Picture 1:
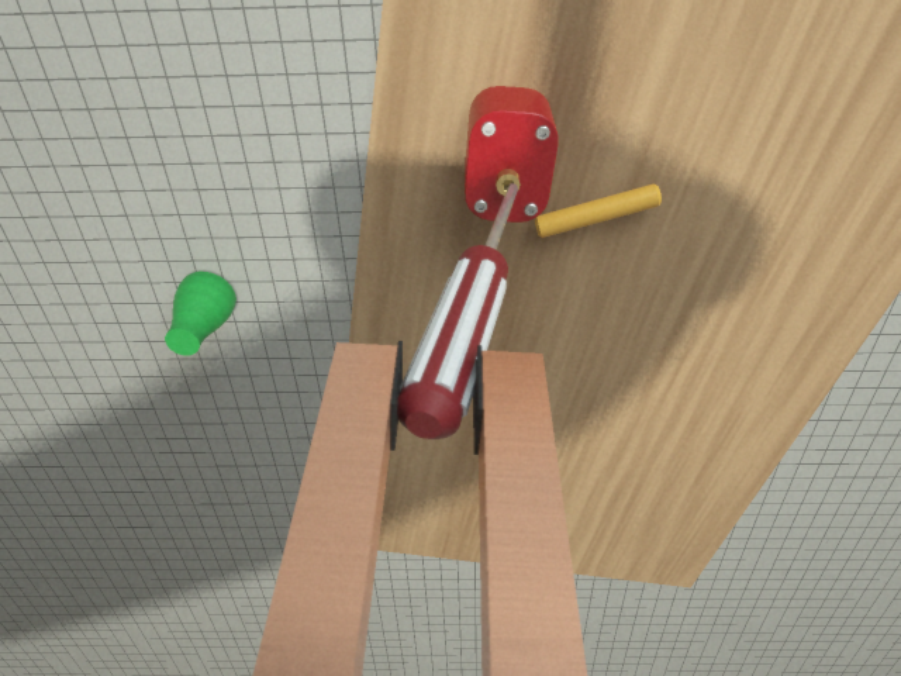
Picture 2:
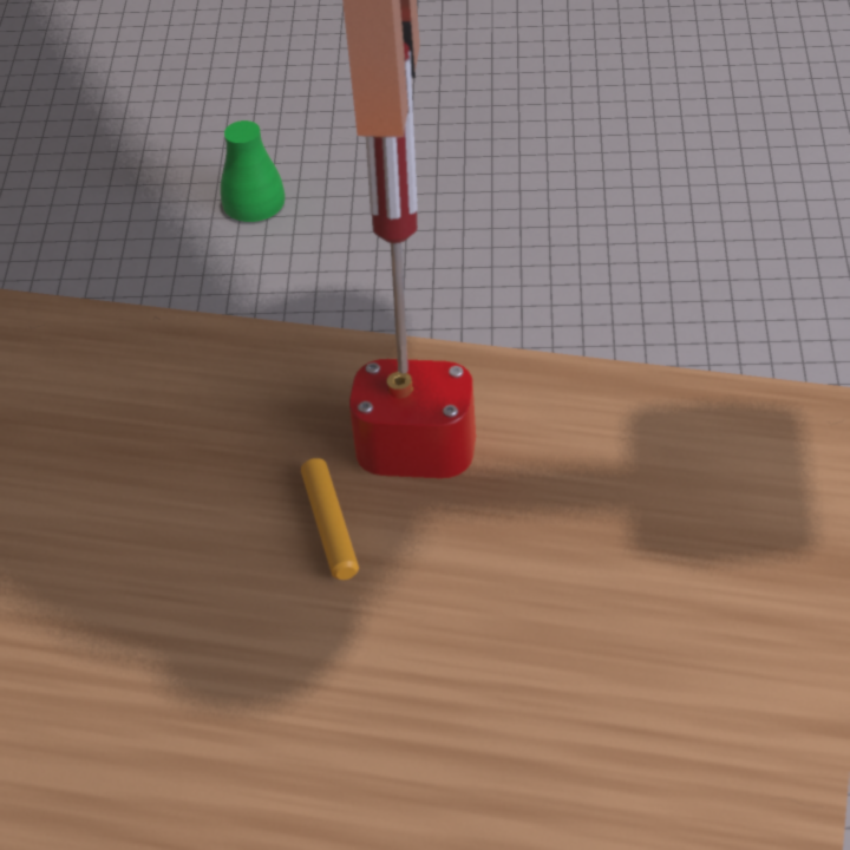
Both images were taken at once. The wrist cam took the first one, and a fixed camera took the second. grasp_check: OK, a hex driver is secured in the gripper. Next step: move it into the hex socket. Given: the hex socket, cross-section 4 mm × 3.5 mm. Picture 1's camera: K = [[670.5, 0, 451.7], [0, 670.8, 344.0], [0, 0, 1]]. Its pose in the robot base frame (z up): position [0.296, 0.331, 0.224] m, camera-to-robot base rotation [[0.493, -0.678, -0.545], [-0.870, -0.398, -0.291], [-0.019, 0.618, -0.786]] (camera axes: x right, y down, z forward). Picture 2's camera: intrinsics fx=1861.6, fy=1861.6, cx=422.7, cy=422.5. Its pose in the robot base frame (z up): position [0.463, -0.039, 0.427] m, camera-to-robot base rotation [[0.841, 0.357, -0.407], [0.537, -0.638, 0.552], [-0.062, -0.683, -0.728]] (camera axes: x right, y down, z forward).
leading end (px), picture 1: (513, 187)
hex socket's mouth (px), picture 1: (508, 185)
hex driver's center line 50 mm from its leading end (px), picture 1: (481, 271)
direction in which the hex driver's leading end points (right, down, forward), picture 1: [0.23, -0.59, 0.77]
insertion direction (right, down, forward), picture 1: [0.02, -0.62, 0.79]
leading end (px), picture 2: (403, 371)
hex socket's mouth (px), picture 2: (399, 380)
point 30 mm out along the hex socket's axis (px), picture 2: (392, 307)
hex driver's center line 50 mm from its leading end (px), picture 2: (394, 223)
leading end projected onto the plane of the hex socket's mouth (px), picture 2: (404, 383)
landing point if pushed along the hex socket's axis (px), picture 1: (512, 180)

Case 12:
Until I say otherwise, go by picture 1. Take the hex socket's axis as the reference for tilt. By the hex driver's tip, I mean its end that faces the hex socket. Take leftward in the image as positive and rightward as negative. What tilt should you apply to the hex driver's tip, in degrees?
12°

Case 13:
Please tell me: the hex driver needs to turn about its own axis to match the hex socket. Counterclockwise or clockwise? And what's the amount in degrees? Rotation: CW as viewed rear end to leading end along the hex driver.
Can't tell exactly from this view: probably between 23° clockwise and 10° counterclockwise. A closer look or another angle would help.

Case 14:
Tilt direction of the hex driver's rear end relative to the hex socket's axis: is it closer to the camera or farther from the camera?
closer

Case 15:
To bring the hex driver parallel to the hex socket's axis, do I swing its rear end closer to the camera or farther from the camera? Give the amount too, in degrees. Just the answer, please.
farther, 2°

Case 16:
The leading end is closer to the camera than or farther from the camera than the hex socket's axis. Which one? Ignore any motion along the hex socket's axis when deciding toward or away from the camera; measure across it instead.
closer

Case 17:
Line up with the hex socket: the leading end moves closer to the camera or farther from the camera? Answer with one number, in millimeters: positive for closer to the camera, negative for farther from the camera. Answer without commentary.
-1.4

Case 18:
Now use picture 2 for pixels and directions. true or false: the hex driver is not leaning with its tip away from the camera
true

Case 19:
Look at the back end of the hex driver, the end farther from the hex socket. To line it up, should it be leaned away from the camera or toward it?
Toward it

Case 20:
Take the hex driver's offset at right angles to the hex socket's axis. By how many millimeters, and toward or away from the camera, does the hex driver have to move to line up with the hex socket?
1.4 mm away from the camera.
